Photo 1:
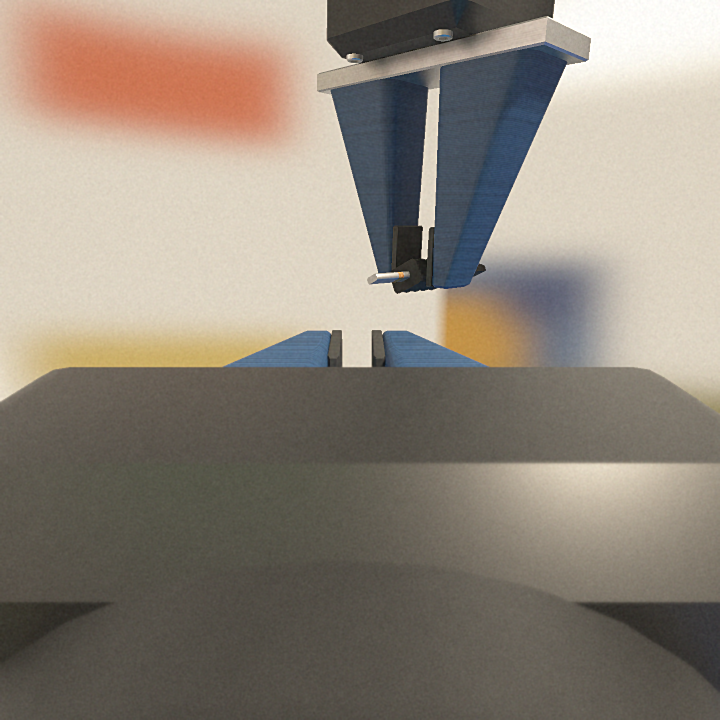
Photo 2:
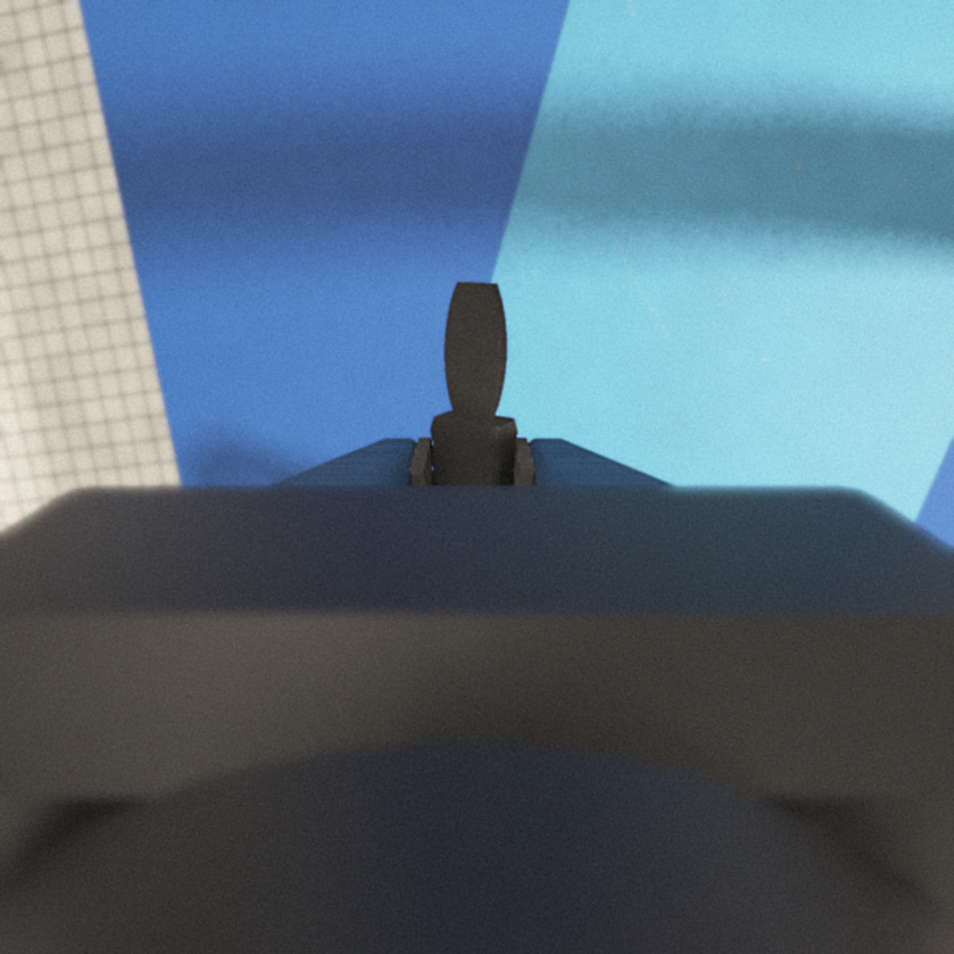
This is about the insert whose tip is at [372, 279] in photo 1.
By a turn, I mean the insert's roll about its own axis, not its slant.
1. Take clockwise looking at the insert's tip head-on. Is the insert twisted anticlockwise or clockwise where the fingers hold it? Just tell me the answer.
Anticlockwise
